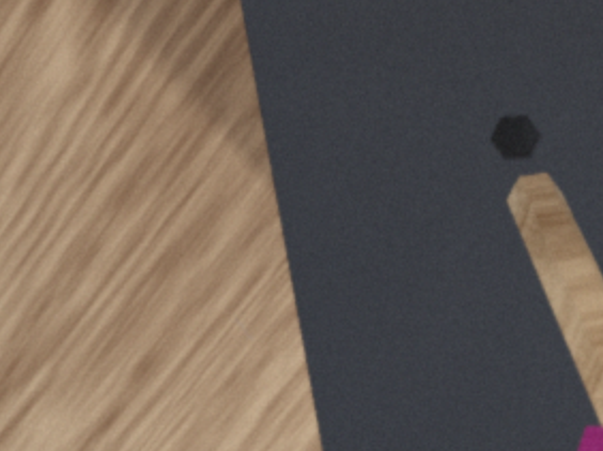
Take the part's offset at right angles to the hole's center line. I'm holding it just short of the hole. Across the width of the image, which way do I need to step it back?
To the left.

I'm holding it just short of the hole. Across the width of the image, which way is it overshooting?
To the right.

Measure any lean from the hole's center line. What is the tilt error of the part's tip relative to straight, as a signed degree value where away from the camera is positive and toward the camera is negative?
-6°

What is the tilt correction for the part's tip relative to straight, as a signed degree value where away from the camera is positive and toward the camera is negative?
+6°

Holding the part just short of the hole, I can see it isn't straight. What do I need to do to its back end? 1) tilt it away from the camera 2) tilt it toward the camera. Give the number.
2

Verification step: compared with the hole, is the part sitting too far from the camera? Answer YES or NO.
NO

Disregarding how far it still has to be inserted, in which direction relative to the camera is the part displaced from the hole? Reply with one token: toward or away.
toward

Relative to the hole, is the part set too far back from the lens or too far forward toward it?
Too far forward toward the lens, 4 mm.

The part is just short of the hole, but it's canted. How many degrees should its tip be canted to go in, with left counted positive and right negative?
-9°

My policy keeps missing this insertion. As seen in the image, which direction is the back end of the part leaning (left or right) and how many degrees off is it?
Right, 9 degrees

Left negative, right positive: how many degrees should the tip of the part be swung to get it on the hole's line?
9°
